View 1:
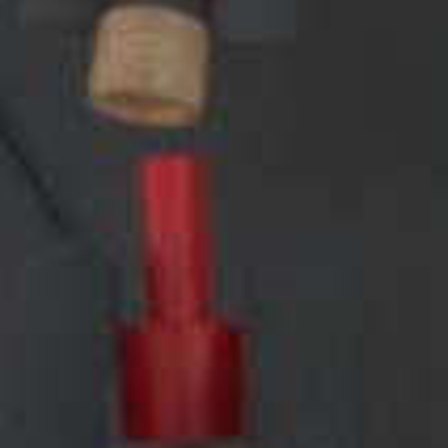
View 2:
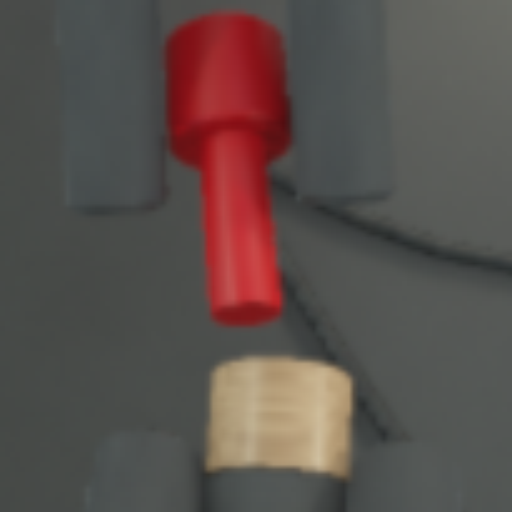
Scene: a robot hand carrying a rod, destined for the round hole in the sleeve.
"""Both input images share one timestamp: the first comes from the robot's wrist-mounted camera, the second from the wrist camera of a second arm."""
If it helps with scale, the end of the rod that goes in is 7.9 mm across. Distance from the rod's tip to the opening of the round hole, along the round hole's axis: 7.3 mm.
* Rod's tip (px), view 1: (170, 163)
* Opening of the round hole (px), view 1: (144, 107)
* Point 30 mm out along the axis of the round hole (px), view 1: (115, 331)
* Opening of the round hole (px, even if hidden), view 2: (282, 378)
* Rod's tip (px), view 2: (246, 314)
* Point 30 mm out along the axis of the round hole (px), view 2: (295, 137)
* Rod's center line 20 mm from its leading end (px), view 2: (232, 157)
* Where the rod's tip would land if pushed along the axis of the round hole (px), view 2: (242, 376)
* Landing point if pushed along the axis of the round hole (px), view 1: (176, 110)
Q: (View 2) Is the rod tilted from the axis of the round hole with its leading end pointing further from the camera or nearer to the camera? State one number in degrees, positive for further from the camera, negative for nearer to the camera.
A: -1
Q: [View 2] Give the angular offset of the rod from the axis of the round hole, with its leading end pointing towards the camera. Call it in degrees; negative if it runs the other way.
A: 1
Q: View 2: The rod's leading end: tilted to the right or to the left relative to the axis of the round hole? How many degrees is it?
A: 9 degrees right
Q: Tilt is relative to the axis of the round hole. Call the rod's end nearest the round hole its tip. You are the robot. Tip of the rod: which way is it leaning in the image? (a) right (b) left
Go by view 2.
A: a
